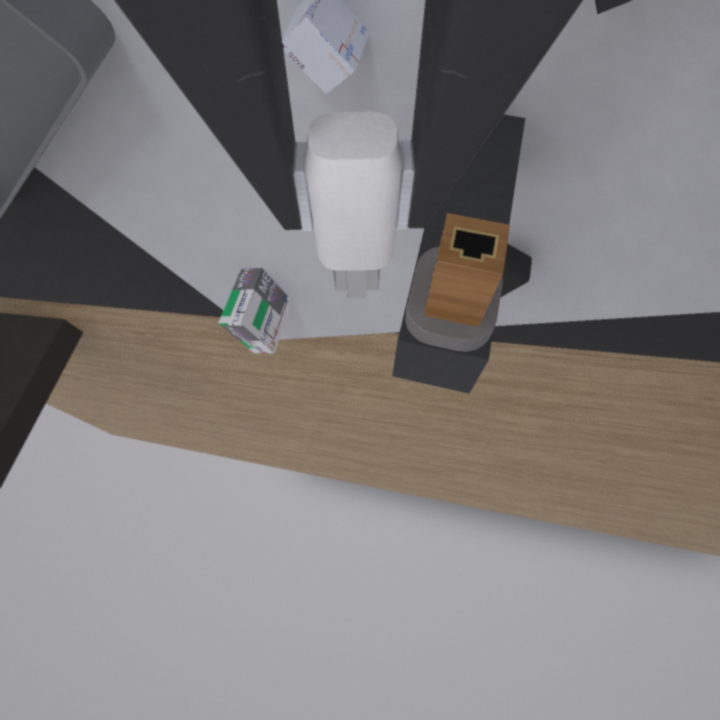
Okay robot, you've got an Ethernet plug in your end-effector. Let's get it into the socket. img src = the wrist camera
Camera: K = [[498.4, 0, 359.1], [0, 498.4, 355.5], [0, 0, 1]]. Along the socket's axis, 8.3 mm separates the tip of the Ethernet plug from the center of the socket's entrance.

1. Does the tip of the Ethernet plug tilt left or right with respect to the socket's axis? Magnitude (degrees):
0°
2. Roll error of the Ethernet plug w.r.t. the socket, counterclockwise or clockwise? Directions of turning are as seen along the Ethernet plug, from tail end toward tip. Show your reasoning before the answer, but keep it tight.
Across its tip, its midline runs from [335, 281] to [378, 280]
Matched to the socket, that would run from [336, 276] to [377, 285]
So it's rolled about 15° counterclockwise
Answer: Counterclockwise
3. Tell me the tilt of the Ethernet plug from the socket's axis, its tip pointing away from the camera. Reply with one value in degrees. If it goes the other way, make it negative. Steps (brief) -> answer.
Tip at [356, 280]
50 mm back along its center line: [352, 136]
If it were straight, that would be at [355, 127]
The difference has a component of 9.1 px toward the camera
At about 4.14 px/mm, that's 9.1 / 4.14 = 2.2 mm
Its tail end leans asin(2.2 / 50) = 3° that way, so its tip points away from the camera
Answer: 3
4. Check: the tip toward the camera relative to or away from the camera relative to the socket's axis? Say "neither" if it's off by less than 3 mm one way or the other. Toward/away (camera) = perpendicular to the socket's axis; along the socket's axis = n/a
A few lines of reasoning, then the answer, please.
Tip at [356, 280], socket at [474, 242]
Gap along the axis ≈ 8.3 mm
Pushed straight in, it lands at [357, 296]
Its miss has a component of 72.7 px toward the camera
Scale that way ≈ 2.85 px/mm
Offset = 72.7 / 2.85 = 25.5 mm
Answer: Toward
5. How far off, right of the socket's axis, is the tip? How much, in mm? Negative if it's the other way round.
-30.9
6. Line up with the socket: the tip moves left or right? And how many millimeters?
Right, 30.9 mm
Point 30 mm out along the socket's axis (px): [499, 166]
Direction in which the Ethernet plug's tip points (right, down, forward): [0.01, 0.37, 0.93]
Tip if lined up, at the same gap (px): [480, 224]
